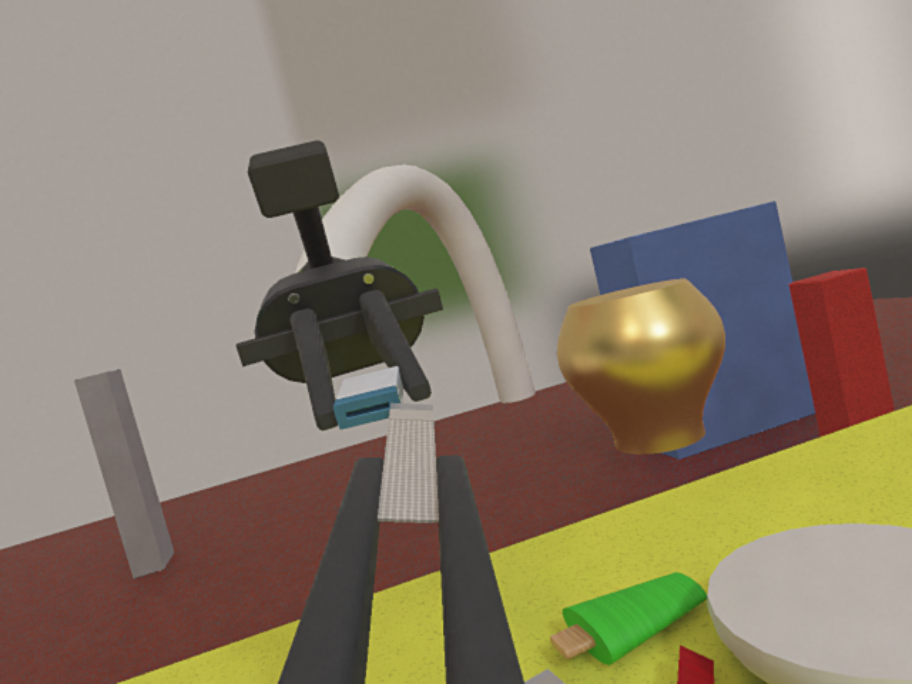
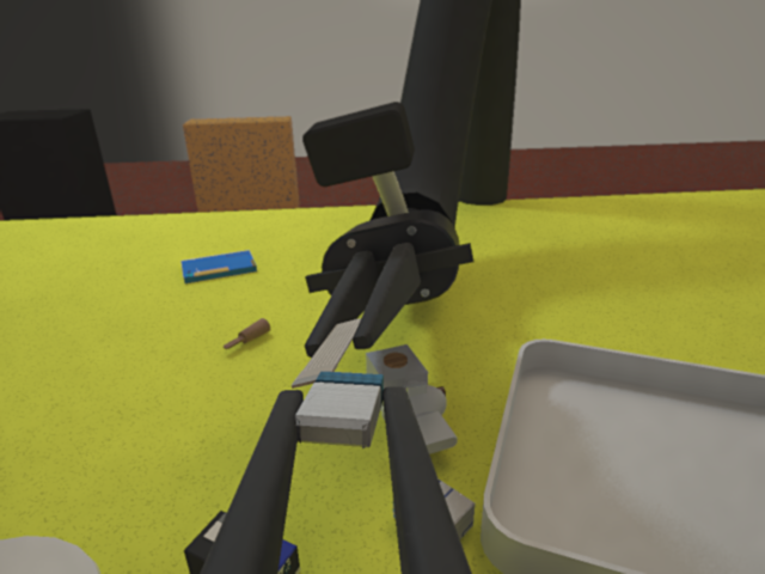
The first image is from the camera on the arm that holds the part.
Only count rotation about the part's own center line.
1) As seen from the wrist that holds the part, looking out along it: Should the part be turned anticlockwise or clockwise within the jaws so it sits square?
anticlockwise

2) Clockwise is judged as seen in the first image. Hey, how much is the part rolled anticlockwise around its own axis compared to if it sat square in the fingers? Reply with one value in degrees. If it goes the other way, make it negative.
-4

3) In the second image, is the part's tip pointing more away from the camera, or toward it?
toward
